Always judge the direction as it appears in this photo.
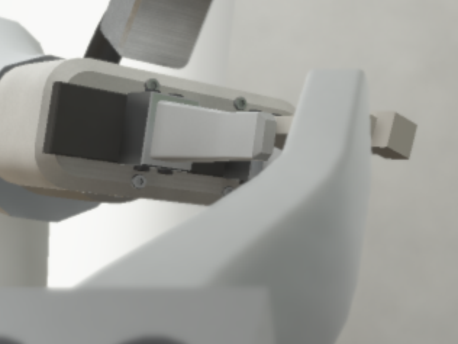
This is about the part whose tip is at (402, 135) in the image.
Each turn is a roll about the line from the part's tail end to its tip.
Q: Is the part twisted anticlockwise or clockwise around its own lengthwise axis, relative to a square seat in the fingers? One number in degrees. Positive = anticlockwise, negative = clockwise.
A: -11.5
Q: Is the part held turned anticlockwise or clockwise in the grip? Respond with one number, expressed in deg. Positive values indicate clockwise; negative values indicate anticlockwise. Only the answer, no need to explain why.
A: 11.5
